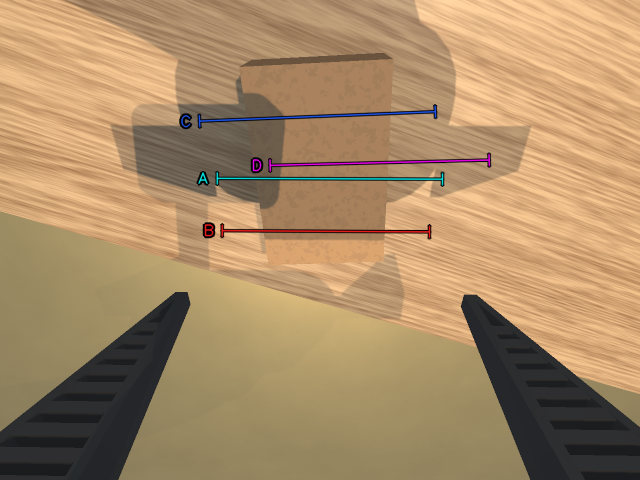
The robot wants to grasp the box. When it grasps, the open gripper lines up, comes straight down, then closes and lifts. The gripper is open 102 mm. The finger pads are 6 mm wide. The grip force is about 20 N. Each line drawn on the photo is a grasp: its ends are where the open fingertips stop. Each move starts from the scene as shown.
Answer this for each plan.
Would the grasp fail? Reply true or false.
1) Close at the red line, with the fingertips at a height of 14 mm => false
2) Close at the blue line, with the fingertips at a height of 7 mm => false
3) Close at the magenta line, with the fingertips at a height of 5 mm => true
